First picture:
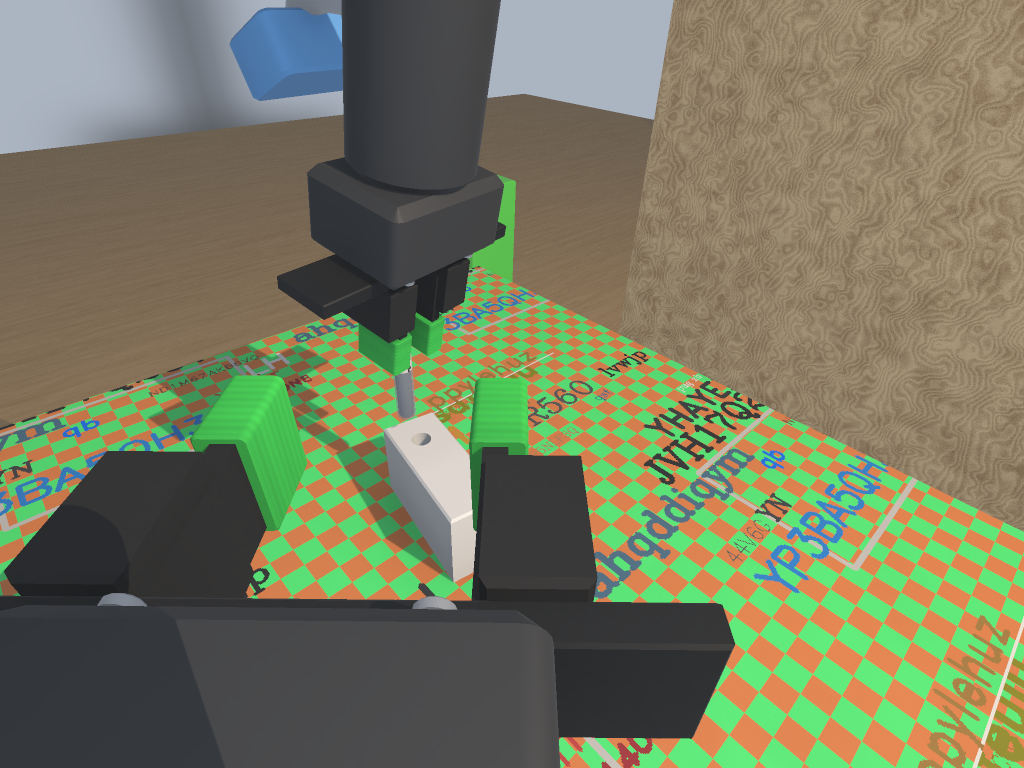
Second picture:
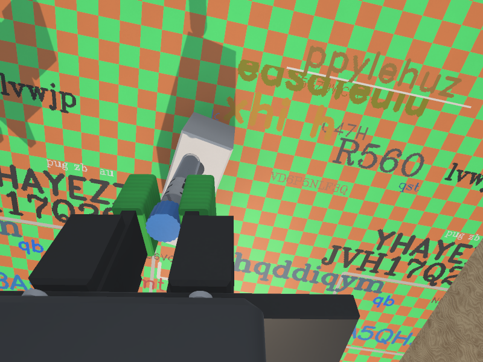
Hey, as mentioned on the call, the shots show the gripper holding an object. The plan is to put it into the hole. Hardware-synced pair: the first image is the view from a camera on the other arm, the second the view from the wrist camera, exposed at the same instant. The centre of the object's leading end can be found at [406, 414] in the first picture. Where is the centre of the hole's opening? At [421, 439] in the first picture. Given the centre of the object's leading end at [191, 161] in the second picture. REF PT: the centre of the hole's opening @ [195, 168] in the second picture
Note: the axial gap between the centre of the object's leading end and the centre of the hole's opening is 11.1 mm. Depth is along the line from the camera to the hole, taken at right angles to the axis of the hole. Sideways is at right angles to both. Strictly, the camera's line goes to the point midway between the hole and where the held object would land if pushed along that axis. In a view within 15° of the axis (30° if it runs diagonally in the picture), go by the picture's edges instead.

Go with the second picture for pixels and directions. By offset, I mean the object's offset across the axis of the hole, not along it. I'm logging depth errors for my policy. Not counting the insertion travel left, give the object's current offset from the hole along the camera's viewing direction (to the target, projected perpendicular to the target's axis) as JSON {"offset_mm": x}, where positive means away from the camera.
{"offset_mm": -8.3}
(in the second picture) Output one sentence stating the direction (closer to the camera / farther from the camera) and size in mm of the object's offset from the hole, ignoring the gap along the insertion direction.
The object is 8.3 mm closer to the camera.
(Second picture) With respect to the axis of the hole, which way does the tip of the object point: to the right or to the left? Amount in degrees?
0.0°
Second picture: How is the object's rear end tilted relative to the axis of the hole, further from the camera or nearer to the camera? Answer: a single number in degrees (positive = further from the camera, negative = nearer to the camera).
0.0
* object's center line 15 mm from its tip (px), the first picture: [404, 390]
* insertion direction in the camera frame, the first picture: [-0.03, 0.81, 0.58]
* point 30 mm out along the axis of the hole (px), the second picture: [185, 195]
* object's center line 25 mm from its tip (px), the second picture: [181, 183]
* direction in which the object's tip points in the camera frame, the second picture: [0.00, -0.43, 0.90]
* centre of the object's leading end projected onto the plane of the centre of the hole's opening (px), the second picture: [194, 153]
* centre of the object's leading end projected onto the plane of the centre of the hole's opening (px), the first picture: [408, 431]
